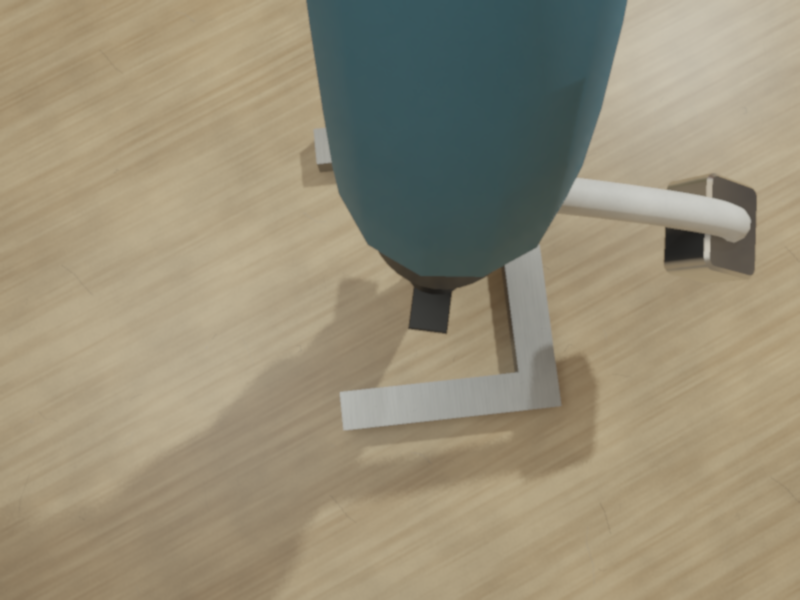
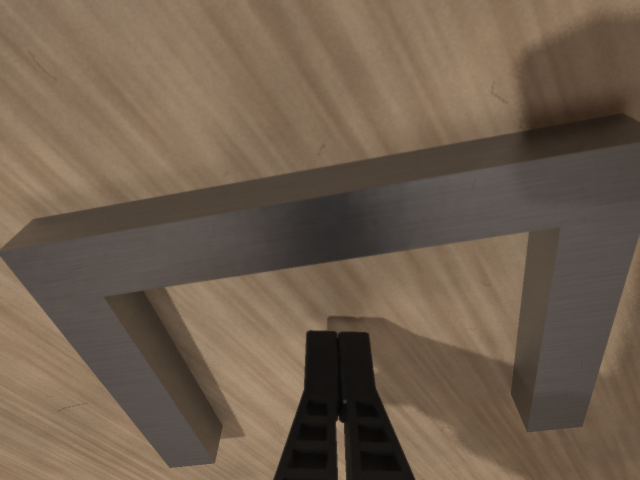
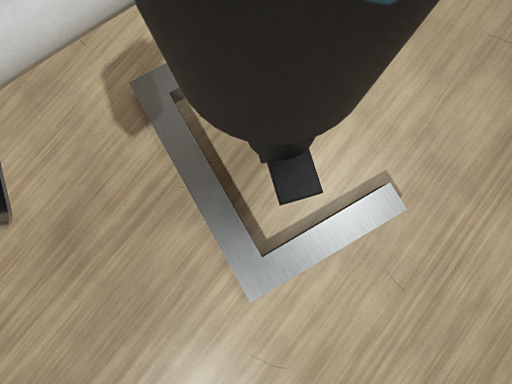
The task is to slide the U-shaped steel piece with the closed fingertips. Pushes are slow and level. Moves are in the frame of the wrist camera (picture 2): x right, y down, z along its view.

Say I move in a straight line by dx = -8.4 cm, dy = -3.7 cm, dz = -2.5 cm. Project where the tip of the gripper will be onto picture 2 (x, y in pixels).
[27, 226]

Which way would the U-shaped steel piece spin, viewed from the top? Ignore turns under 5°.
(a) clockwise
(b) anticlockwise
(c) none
a

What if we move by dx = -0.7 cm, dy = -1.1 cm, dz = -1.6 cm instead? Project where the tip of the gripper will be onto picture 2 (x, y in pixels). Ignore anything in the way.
[316, 316]
